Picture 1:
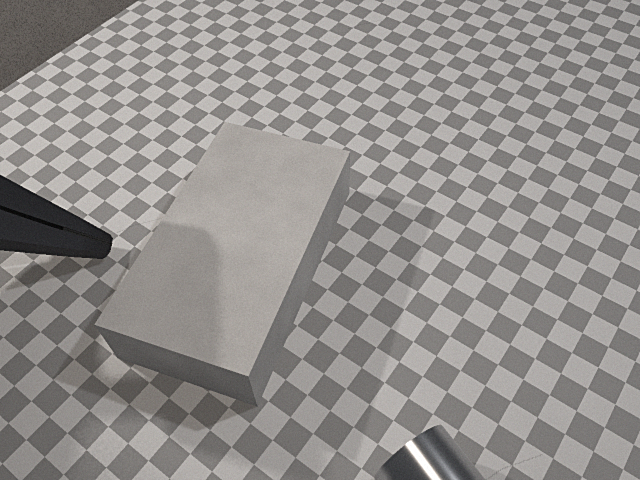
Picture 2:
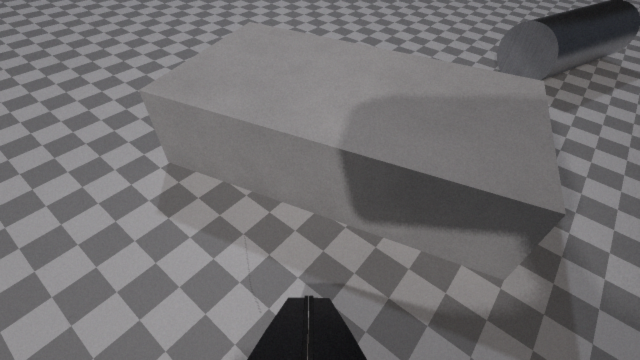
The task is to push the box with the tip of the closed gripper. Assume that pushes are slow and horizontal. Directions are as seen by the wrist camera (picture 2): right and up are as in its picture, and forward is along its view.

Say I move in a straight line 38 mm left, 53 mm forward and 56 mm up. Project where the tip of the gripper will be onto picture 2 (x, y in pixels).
(234, 149)

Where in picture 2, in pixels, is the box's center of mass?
(349, 122)

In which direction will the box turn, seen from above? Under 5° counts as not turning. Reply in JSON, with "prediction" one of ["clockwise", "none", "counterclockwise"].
{"prediction": "clockwise"}
